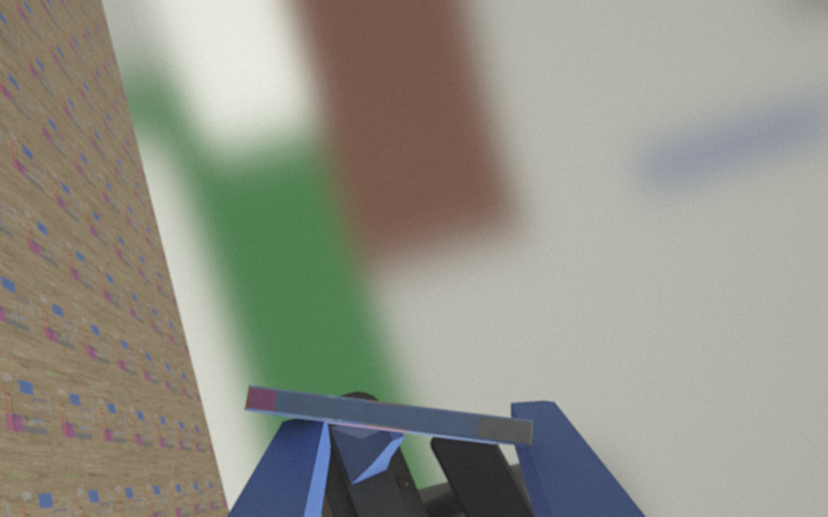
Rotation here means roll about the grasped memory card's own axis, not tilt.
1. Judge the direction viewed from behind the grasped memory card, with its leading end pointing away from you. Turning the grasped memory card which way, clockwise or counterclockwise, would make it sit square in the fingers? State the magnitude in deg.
Counterclockwise, 11°

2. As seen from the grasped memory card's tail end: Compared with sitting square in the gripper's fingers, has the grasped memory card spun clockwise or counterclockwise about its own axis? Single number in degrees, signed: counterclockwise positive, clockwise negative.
-11

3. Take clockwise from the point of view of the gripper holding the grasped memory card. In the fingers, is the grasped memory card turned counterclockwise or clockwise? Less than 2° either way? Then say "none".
Clockwise

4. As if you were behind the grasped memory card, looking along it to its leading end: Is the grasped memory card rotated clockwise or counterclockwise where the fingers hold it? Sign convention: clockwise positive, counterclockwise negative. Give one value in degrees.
11
